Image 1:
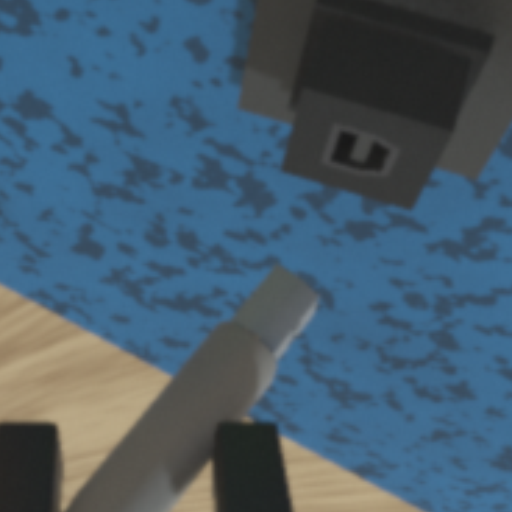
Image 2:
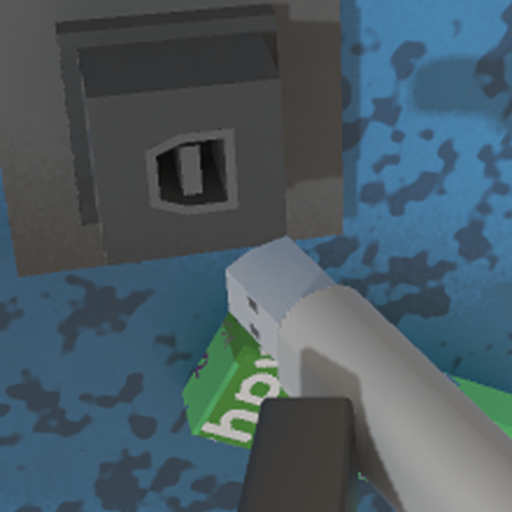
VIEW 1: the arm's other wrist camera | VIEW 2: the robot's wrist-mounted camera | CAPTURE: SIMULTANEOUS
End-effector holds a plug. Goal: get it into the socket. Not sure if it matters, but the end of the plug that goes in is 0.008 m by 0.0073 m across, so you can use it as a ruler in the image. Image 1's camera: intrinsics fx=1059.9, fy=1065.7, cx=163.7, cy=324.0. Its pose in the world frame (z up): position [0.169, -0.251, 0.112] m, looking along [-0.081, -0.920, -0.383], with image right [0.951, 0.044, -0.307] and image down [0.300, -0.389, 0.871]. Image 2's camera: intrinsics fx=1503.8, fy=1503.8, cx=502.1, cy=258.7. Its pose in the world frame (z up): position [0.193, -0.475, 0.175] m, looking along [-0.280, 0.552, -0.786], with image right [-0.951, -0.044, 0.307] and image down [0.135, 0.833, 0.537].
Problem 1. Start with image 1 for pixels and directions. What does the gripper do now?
Swing the plug's back end 19° right and 4° away from the camera, pivoting on its tip. Twist it 2° clockwise, as seen from its back end. Shift the plug 3 mm right and 1 mm toward the camera. Then guide it straight in.
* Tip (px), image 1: (295, 290)
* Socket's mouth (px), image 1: (360, 153)
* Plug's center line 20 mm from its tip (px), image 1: (212, 394)
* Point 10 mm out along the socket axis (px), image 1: (344, 209)
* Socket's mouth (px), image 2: (192, 173)
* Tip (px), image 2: (257, 276)
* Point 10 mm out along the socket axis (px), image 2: (205, 218)
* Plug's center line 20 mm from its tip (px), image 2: (362, 383)
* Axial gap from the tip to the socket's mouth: 24 mm
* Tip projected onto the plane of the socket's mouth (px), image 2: (220, 163)
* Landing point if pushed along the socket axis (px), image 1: (337, 150)
